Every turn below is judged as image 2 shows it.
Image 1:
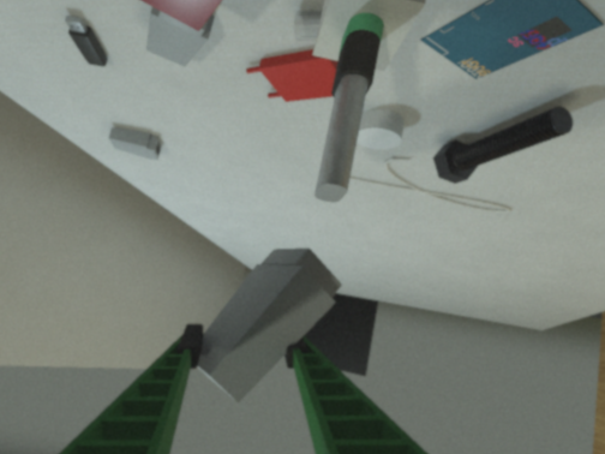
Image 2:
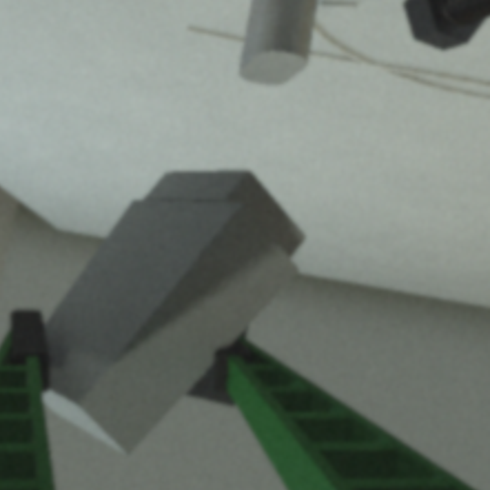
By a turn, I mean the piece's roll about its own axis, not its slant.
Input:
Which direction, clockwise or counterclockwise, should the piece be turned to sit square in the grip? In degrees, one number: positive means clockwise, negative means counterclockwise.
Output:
-29
